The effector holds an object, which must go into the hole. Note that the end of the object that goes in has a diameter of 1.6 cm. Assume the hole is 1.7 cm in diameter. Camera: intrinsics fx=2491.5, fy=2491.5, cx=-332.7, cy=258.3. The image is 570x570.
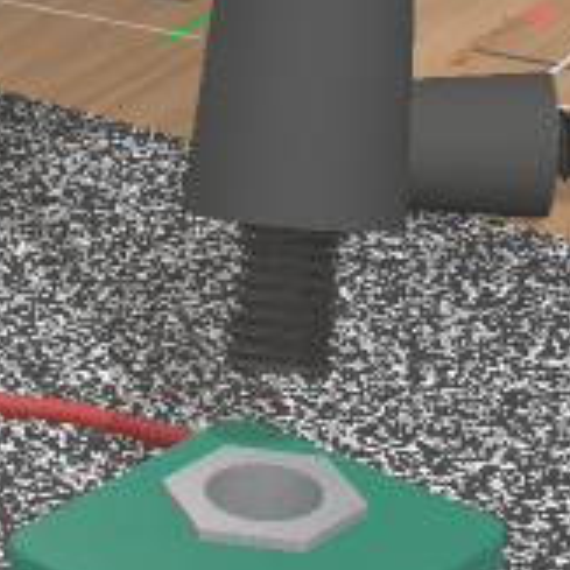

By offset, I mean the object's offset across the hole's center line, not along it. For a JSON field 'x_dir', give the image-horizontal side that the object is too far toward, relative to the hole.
right
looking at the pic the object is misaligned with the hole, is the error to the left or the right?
to the right
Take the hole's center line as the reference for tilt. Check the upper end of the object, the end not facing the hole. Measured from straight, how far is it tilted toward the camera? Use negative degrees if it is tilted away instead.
-20°
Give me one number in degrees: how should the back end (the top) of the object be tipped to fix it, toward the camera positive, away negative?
+20°
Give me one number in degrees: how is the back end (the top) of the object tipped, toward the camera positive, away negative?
-20°
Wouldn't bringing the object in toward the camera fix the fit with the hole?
Yes
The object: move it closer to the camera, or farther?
Closer
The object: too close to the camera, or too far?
Too far
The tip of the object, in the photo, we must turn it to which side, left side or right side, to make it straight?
right
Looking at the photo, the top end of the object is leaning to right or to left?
right
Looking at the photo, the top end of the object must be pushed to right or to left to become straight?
left
